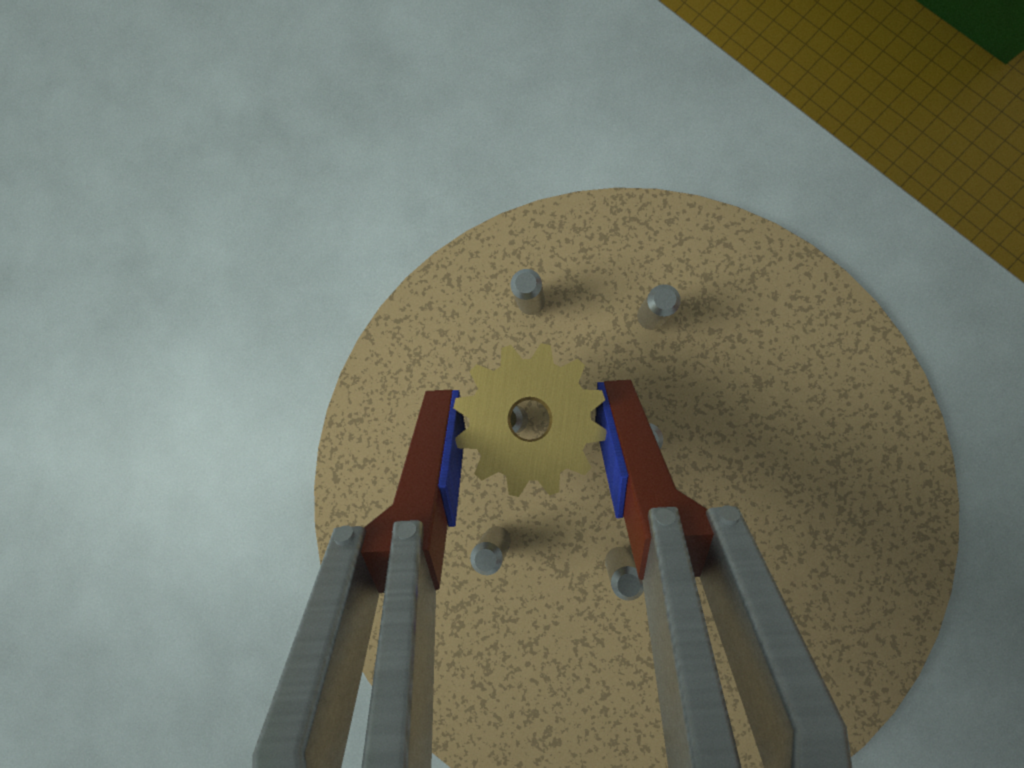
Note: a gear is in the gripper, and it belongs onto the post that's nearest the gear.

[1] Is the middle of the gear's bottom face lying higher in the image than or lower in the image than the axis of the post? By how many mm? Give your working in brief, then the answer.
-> Leading end at (529, 419), post at (505, 419)
Gap along the axis ≈ 4.4 mm
Pushed straight on, it lands at (530, 419)
Its miss has a component of 0.7 px toward the bottom of the picture
Scale that way ≈ 2.75 px/mm
Offset = 0.7 / 2.75 = 0.3 mm
So: Lower, 0.3 mm
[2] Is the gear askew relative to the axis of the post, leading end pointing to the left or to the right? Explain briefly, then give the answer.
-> Leading end at (529, 419)
20 mm back along its center line: (529, 419)
If it were straight, that would be at (525, 419)
The difference has a component of 4.9 px to the right
At about 3.19 px/mm, that's 4.9 / 3.19 = 1.5 mm
Its tail end leans asin(1.5 / 20) = 4° that way, so its leading end points to the left
So: Left
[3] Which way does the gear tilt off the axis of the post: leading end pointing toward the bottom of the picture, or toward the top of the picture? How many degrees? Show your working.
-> Leading end at (529, 419)
20 mm back along its center line: (529, 419)
If it were straight, that would be at (525, 419)
The difference has a component of 0.3 px toward the top of the picture
At about 3.2 px/mm, that's 0.3 / 3.2 = 0.1 mm
Its tail end leans asin(0.1 / 20) = 0° that way
So: 0°
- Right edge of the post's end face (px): (516, 419)
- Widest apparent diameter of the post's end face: 22 px
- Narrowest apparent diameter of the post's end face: 21 px
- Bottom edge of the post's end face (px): (505, 429)
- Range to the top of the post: 17.5 cm
